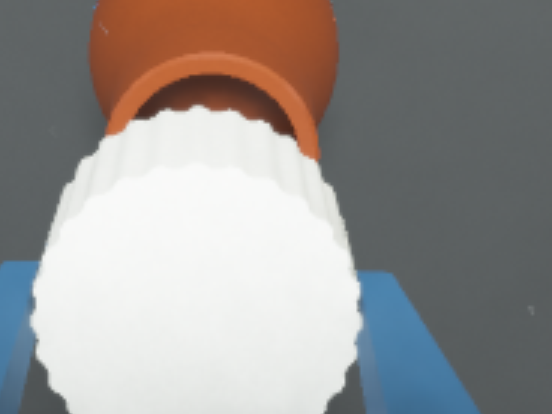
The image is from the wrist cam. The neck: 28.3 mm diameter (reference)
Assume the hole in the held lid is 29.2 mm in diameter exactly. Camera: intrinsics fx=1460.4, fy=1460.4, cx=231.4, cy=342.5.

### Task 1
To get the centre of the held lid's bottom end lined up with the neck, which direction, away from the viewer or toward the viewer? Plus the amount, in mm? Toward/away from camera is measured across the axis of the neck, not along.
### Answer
Toward, 1.1 mm

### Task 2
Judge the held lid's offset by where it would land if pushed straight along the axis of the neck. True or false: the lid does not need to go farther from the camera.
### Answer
True

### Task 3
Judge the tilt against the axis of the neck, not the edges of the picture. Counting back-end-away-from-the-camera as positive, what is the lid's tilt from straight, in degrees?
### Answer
-3 degrees

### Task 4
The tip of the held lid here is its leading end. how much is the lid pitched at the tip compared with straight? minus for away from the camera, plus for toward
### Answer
-3°

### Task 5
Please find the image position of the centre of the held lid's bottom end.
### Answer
[198, 250]

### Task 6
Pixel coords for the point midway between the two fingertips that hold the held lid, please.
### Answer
[198, 286]

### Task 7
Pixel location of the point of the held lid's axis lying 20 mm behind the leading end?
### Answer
[196, 319]

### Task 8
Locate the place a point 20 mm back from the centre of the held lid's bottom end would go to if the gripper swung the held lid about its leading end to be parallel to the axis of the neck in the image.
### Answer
[195, 330]

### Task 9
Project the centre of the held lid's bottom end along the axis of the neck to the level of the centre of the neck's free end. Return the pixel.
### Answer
[202, 166]

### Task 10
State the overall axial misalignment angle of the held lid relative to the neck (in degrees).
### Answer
3°
